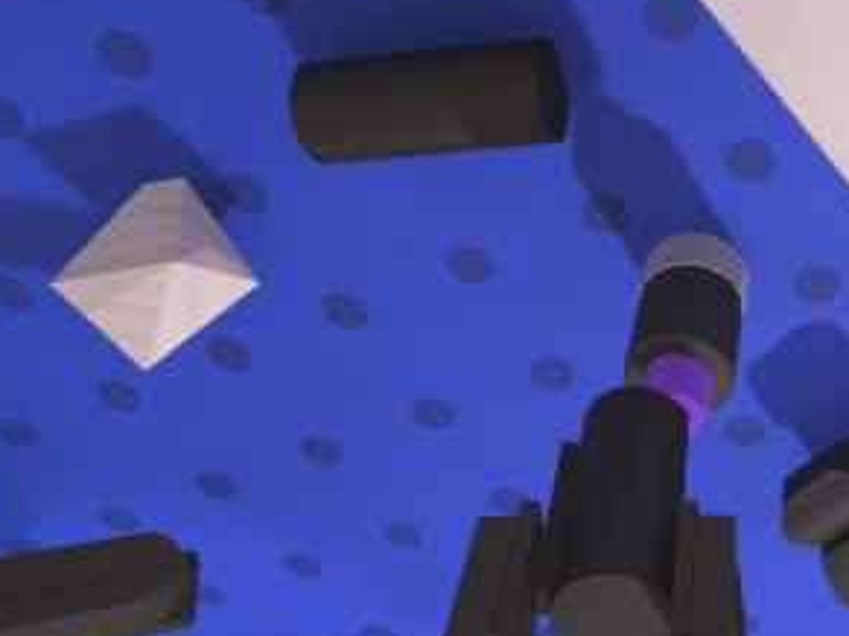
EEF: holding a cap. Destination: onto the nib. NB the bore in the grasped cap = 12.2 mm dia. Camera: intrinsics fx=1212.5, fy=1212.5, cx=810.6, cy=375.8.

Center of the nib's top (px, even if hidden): [668, 442]
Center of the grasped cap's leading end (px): [636, 425]
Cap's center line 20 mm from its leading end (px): [624, 521]
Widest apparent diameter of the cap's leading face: 105 px
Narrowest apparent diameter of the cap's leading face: 80 px
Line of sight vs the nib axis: 44.8 degrees
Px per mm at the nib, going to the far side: 4.8
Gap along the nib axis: 0.8 mm
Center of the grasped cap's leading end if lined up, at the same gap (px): [667, 446]
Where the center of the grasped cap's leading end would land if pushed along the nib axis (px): [637, 421]
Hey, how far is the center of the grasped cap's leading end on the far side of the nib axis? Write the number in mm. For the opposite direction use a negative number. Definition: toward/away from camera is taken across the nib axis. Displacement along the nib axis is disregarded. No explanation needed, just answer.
-3.0
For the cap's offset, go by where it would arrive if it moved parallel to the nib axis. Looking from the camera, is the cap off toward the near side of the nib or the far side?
Near side
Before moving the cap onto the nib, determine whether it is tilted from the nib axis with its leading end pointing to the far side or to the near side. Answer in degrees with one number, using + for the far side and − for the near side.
4.7
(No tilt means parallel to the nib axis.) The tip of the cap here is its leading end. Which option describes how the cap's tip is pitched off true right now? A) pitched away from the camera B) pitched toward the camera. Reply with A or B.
A
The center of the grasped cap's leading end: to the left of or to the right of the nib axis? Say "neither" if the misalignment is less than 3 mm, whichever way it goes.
Left
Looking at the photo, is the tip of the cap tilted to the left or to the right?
To the left.
